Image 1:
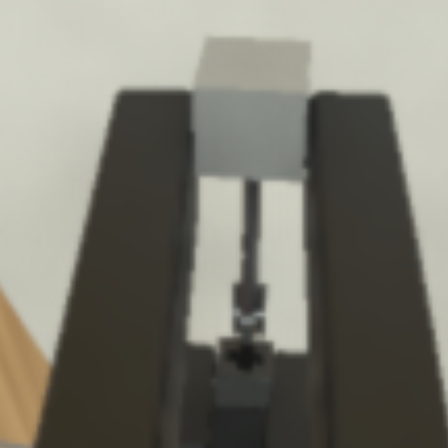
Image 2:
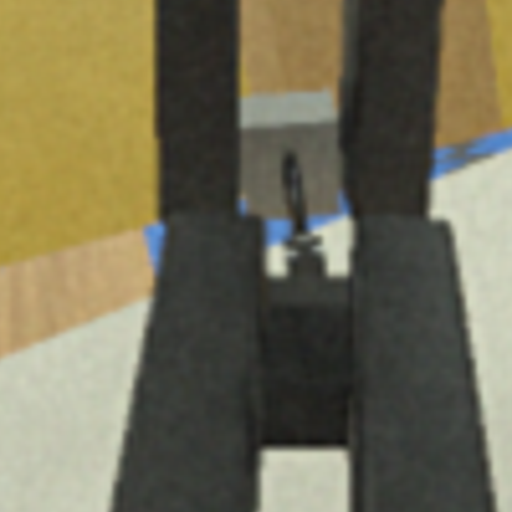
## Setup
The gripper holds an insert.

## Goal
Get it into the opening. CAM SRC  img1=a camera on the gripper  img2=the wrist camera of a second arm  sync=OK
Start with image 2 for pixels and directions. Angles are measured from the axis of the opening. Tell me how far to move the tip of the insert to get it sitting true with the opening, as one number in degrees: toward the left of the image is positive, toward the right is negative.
5°

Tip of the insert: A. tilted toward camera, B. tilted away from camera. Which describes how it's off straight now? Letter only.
A
